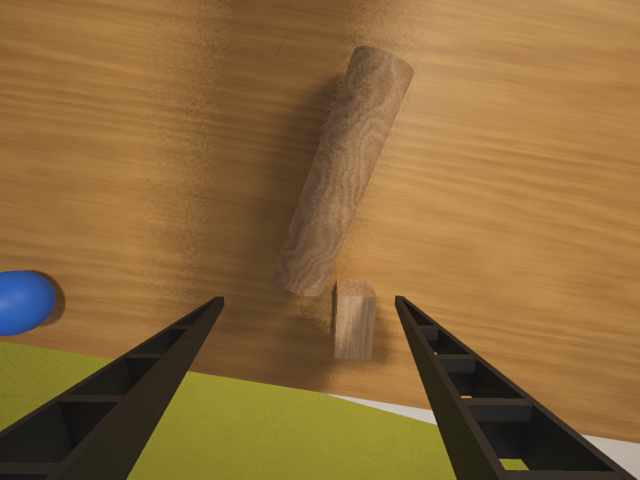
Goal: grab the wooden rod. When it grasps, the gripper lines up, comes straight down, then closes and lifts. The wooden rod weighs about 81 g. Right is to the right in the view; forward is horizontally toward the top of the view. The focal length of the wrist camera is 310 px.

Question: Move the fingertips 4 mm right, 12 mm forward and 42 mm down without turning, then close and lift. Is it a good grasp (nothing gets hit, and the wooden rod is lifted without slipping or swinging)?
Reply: No.
